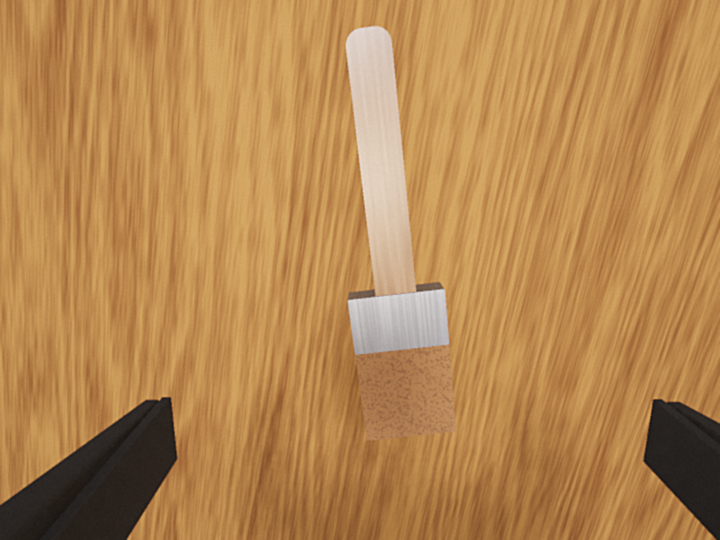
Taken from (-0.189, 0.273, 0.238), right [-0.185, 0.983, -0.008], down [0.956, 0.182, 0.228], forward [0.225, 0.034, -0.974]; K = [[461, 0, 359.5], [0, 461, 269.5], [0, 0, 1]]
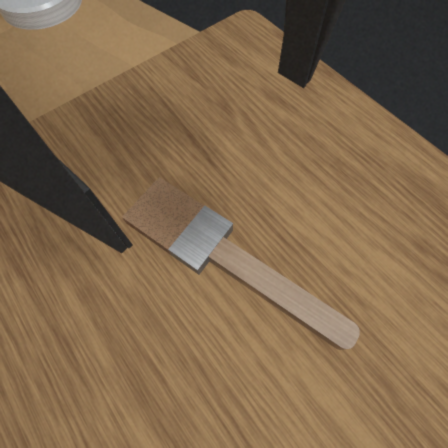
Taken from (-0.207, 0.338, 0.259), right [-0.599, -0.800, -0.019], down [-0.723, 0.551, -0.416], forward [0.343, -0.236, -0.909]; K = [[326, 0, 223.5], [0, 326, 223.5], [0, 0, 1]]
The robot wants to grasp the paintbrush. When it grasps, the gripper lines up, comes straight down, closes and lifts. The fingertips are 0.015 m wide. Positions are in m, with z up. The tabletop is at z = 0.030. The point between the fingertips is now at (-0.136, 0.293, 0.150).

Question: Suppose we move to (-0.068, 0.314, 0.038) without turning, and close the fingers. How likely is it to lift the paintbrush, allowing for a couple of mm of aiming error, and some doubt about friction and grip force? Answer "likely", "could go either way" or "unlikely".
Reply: likely

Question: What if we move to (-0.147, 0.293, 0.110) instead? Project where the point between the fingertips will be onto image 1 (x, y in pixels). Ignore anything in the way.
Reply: (405, 316)

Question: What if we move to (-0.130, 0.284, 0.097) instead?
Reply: (363, 348)
